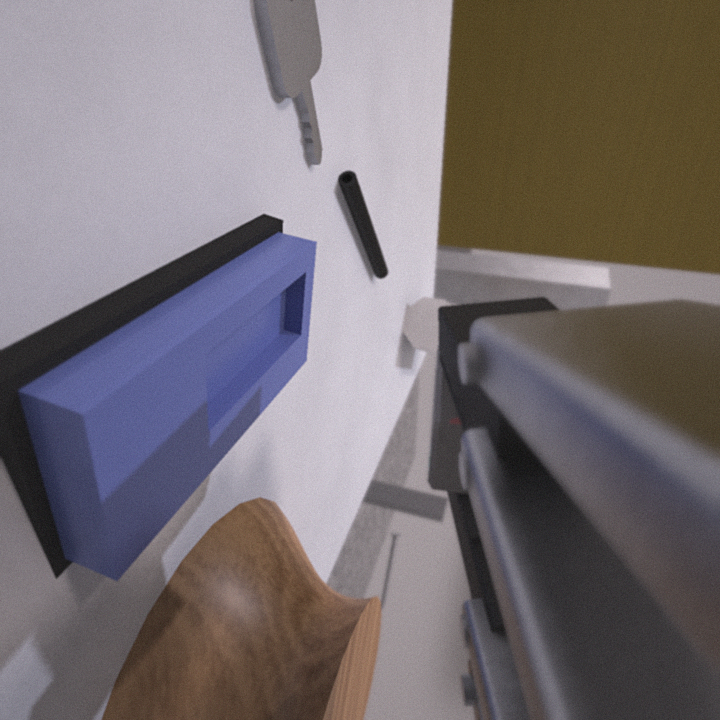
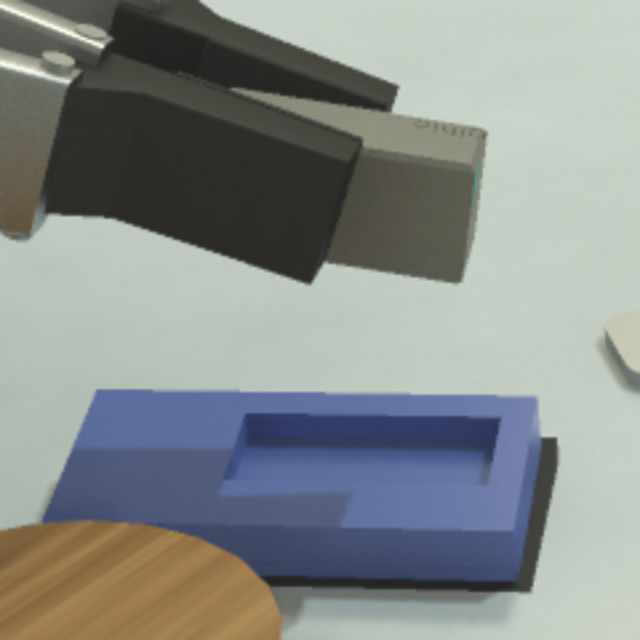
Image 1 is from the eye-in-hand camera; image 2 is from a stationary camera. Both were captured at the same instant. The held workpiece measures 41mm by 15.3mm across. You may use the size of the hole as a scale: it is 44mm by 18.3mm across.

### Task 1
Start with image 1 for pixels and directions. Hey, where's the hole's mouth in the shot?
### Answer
(262, 342)

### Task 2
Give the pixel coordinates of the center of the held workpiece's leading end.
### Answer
(434, 390)

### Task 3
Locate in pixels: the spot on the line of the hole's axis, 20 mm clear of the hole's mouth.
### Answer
(346, 368)

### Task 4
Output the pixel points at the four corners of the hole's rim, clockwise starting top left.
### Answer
(205, 354), (306, 271), (301, 335), (208, 432)

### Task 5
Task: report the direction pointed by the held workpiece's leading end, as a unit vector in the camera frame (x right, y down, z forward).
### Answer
[-0.99, -0.09, 0.13]

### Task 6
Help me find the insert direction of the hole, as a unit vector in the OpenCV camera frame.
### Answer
[-0.94, -0.28, 0.21]

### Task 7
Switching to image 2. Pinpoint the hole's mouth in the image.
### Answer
(363, 448)

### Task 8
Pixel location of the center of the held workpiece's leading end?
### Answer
(338, 244)

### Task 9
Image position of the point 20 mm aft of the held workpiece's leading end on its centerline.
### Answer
(349, 127)

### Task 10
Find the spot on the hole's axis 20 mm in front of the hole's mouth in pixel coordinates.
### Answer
(350, 349)

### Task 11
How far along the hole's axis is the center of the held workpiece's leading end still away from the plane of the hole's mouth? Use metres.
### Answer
0.0395 m

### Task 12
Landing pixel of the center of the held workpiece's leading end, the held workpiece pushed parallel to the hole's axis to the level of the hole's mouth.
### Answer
(364, 444)

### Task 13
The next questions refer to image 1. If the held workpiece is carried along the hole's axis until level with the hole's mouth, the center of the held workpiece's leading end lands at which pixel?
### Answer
(262, 338)

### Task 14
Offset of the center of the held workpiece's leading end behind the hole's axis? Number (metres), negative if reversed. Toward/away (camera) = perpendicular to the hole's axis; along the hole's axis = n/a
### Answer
-0.0006

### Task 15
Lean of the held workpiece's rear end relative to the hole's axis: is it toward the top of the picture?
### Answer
yes

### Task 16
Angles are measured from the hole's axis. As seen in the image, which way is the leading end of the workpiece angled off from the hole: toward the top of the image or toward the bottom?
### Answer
bottom

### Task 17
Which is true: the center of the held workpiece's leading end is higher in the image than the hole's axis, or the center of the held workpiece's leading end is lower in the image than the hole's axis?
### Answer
higher

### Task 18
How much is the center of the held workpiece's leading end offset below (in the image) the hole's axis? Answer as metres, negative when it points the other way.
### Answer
-0.0009

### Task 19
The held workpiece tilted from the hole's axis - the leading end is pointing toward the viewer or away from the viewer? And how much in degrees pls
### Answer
toward, 5°

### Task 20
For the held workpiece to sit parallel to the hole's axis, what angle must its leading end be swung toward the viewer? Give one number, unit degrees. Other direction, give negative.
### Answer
-5

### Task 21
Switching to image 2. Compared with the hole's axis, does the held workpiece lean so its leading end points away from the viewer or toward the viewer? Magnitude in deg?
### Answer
toward, 4°
